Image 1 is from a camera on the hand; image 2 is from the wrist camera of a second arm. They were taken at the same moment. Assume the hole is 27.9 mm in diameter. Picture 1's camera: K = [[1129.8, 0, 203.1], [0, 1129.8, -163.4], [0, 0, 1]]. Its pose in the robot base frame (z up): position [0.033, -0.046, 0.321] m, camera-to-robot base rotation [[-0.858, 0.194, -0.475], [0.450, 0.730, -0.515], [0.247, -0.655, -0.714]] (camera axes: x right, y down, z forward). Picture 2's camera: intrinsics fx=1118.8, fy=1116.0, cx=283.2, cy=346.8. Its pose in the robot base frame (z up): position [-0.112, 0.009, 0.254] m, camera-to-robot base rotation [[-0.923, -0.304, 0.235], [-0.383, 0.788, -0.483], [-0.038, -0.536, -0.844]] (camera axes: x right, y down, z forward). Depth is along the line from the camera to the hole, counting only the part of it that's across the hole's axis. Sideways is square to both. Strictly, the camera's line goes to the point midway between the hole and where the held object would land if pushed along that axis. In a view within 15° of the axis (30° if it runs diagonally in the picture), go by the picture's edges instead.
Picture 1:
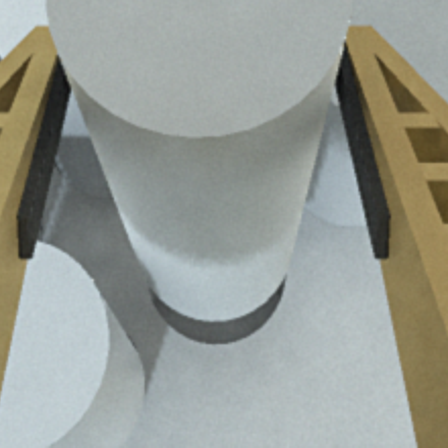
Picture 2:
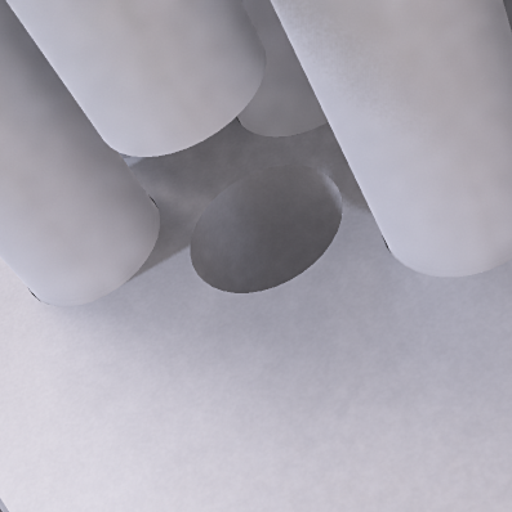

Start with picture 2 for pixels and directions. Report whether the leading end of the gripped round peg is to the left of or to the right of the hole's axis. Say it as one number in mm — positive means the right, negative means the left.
-0.1
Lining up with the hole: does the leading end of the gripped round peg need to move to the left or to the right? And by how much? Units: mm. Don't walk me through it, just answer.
Right, 0.1 mm
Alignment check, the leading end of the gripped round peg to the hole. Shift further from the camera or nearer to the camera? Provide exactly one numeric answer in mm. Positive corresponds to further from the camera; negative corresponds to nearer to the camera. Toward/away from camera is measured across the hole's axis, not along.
0.0
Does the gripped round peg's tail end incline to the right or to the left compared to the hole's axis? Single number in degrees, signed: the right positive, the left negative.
0
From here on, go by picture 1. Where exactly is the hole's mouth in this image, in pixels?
[216, 268]
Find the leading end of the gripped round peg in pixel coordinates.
[214, 236]
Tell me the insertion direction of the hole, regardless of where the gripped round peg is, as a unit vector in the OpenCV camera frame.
[0.02, 0.50, 0.86]
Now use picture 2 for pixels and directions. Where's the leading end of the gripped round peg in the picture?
[180, 87]
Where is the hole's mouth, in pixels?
[264, 226]
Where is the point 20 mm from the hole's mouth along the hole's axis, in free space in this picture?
[216, 145]
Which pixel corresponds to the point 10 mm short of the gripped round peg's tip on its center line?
[149, 35]
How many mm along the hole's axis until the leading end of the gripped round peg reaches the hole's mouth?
32.6 mm
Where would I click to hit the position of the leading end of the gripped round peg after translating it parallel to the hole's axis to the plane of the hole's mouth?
[264, 227]
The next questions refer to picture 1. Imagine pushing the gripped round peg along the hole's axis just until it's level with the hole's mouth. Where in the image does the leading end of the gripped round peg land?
[216, 268]
